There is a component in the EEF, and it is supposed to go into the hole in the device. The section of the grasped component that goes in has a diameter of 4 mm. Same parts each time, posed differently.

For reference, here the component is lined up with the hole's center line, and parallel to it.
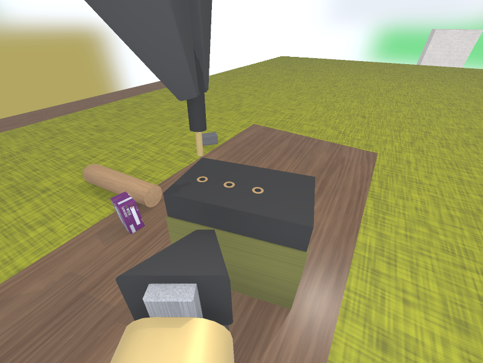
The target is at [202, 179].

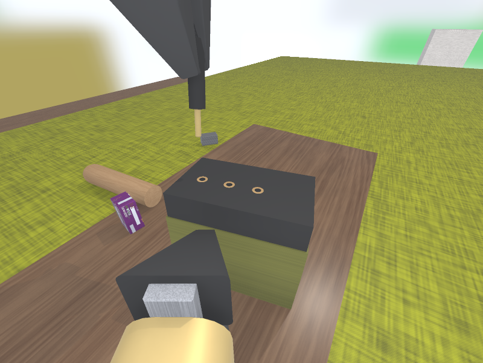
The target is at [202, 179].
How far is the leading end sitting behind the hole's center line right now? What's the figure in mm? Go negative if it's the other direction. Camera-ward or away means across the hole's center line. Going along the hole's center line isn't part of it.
8.3
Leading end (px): [198, 136]
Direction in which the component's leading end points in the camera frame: [-0.05, 0.91, 0.41]
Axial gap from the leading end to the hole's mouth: 28.4 mm

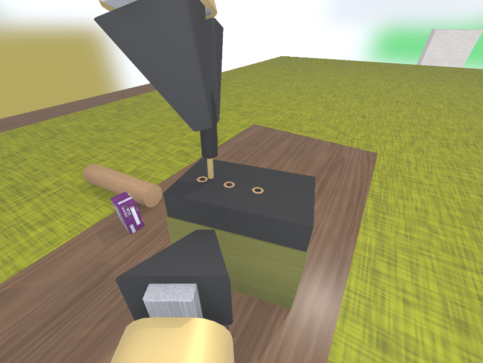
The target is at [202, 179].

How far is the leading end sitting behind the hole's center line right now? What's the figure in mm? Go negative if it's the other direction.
-2.0
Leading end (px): [210, 177]
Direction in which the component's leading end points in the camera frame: [-0.04, 0.82, 0.56]
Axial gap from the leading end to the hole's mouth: 1.9 mm

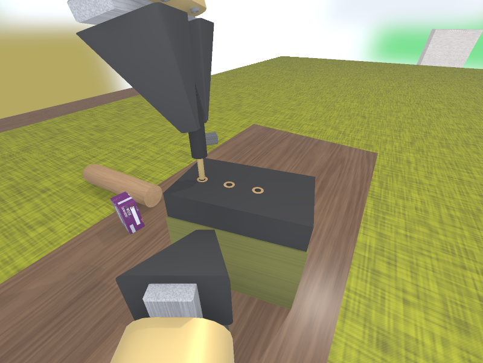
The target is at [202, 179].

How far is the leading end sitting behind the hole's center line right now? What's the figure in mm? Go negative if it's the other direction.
0.0
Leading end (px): [202, 179]
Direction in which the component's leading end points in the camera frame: [0.01, 0.85, 0.52]
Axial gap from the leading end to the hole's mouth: 0.2 mm

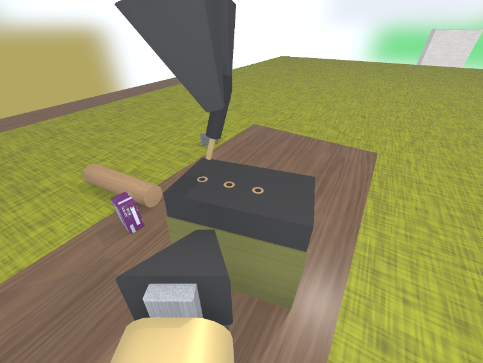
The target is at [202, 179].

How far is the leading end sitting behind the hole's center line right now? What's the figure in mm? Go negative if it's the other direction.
8.4
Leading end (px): [208, 158]
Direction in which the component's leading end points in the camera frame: [-0.27, 0.80, 0.54]
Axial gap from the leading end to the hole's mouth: 11.6 mm

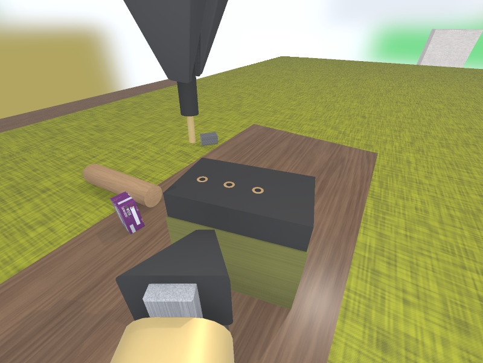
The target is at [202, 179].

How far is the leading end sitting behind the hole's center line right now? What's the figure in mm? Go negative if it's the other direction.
-0.1
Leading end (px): [192, 142]
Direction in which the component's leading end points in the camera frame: [-0.03, 0.84, 0.54]
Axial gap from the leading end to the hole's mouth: 27.8 mm

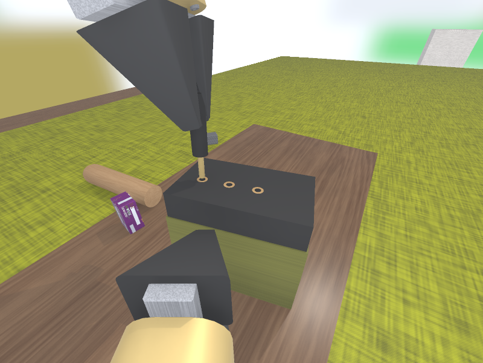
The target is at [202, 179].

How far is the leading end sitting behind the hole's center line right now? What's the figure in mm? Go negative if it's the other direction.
0.0
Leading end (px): [202, 177]
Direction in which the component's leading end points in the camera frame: [-0.03, 0.85, 0.53]
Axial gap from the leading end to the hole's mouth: 1.4 mm

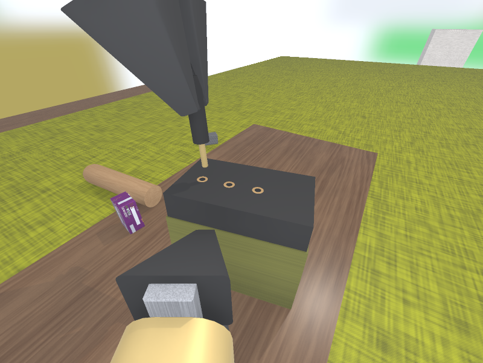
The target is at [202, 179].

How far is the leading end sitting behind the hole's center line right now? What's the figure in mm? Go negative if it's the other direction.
-1.2
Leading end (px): [205, 166]
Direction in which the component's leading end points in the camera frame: [0.05, 0.86, 0.51]
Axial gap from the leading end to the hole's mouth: 10.5 mm
